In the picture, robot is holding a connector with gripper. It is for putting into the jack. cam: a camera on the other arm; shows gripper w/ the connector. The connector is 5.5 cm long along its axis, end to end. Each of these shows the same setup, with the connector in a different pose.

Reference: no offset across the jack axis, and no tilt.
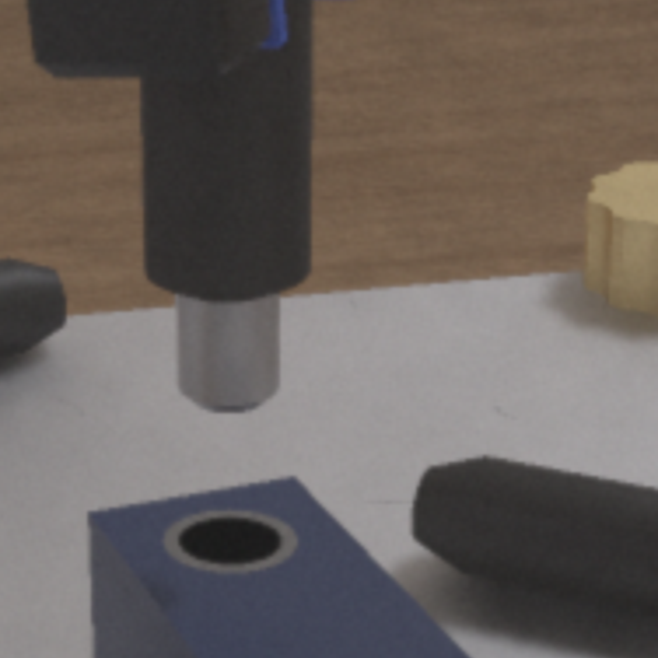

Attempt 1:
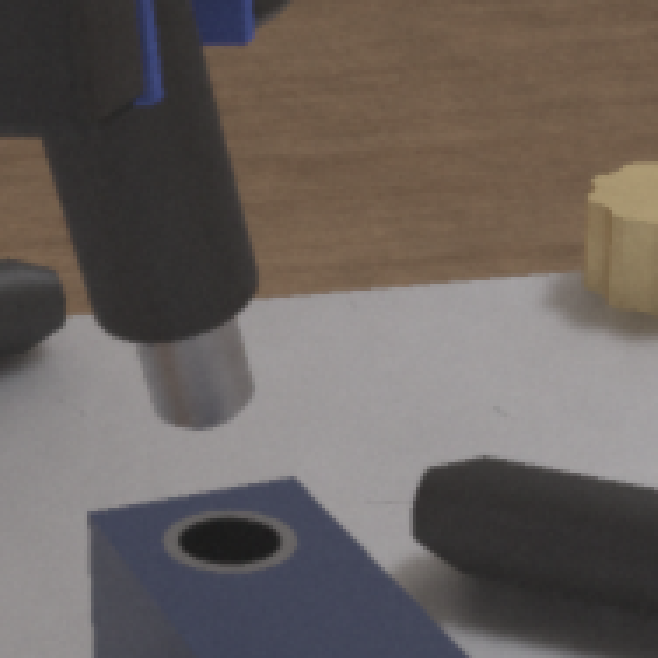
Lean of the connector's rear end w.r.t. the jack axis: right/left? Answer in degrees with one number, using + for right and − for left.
-11.5
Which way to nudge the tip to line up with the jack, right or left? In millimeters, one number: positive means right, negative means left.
2.1

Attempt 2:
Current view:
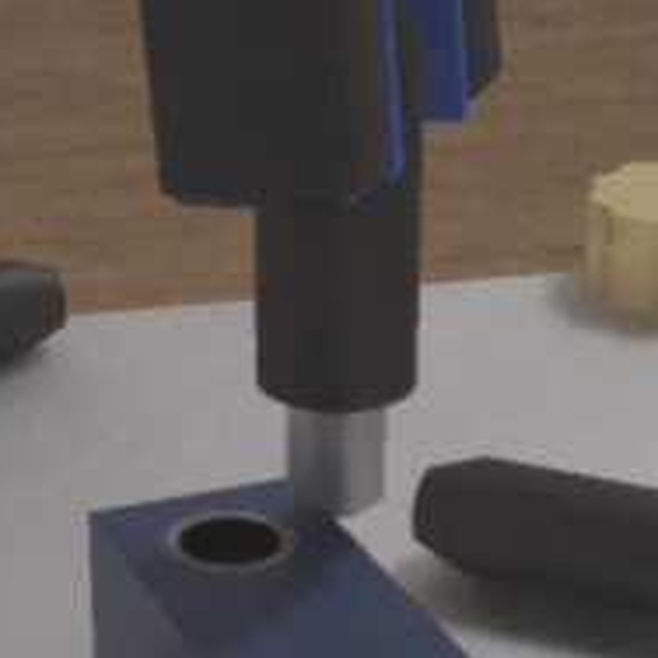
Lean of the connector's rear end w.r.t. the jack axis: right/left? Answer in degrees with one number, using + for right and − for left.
0.0
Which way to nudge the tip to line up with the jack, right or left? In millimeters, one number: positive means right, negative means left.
-10.6

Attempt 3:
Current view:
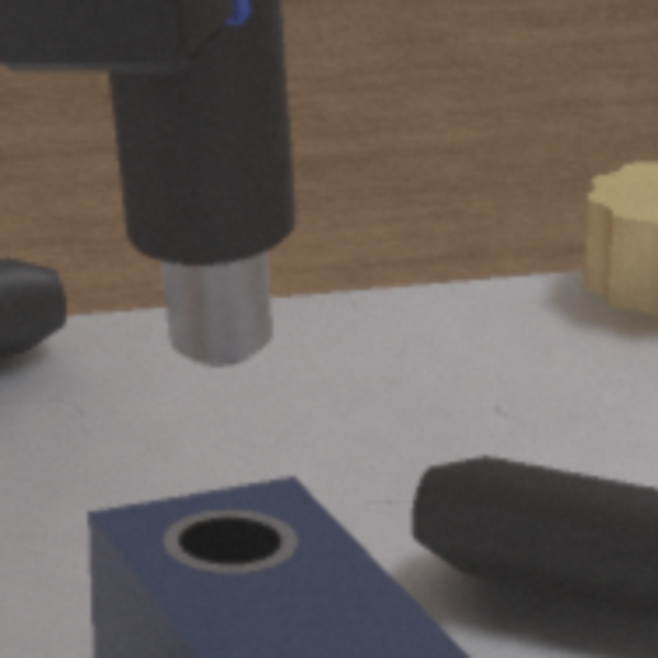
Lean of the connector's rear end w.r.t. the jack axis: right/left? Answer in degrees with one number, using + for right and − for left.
-3.9
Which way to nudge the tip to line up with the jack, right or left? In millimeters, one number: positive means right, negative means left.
0.6

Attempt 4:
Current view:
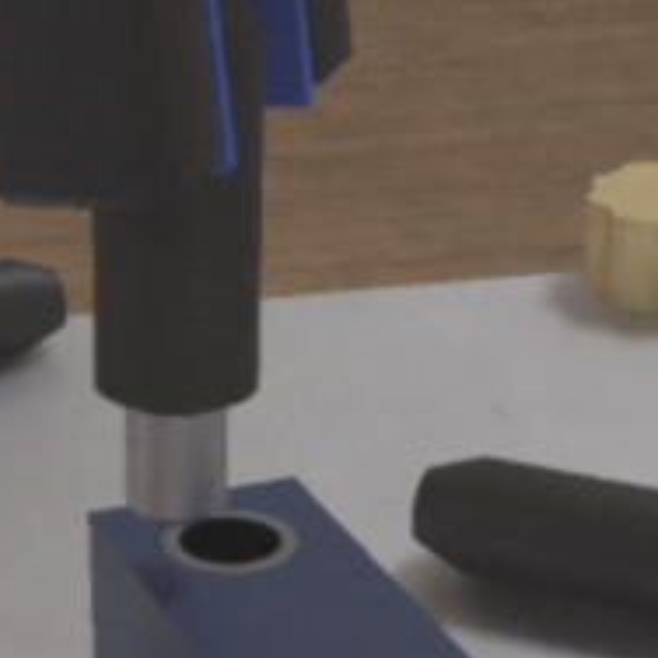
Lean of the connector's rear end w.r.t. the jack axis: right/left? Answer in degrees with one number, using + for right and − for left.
1.1
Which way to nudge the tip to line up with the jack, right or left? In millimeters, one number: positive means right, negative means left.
5.4

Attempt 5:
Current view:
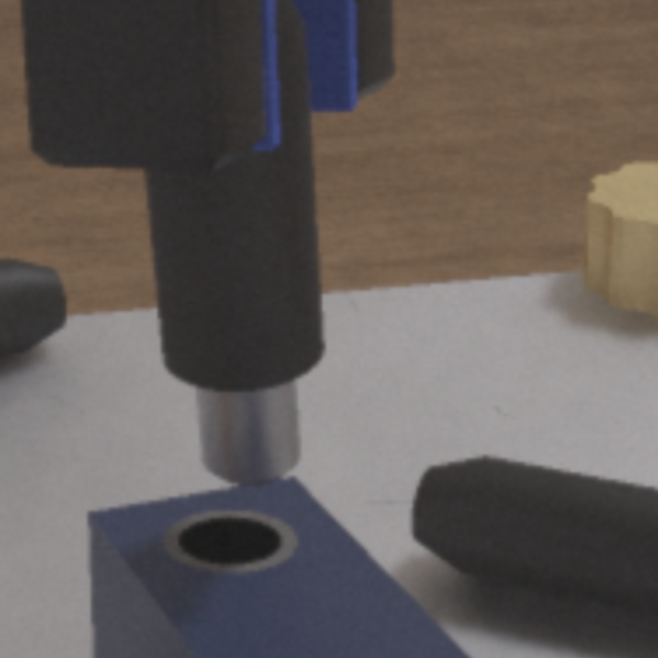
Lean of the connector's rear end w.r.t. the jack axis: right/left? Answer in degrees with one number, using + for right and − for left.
-3.5
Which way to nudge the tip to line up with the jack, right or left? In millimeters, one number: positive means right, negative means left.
-2.3

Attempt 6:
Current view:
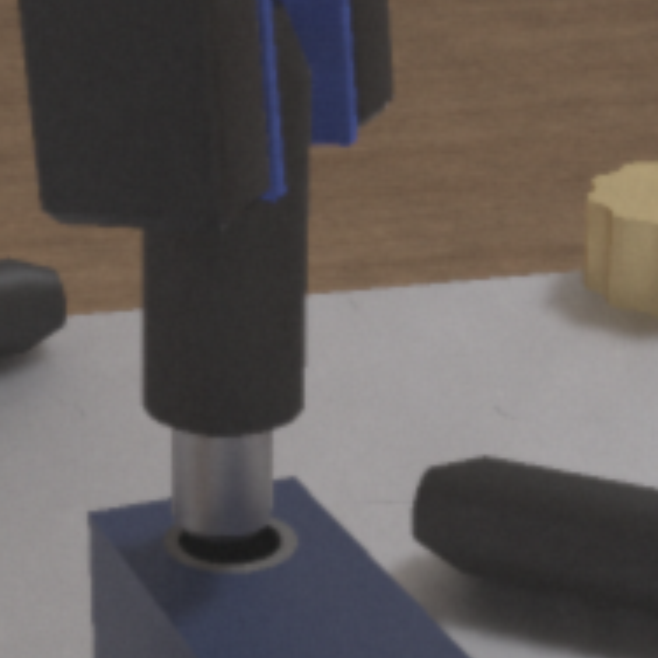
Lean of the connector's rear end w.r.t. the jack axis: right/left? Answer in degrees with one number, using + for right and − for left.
1.0
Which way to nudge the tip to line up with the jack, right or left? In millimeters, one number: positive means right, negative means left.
0.8

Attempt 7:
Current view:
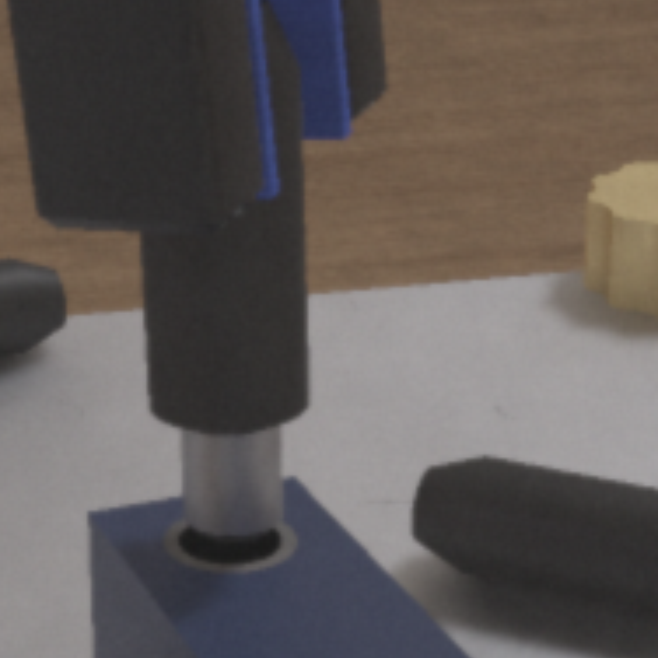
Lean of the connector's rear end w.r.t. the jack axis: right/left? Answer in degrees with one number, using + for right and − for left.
-1.7
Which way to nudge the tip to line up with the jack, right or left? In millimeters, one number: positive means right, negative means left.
-0.4
